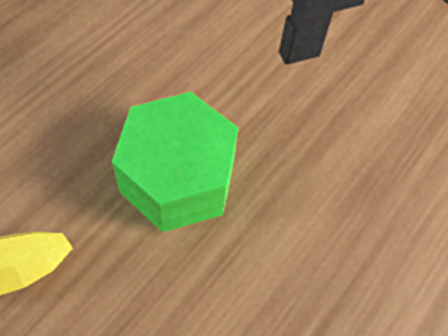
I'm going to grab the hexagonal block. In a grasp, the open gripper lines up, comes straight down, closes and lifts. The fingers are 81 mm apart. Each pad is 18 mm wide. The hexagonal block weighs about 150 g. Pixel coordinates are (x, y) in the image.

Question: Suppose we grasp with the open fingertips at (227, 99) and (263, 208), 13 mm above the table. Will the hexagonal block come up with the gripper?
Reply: No.
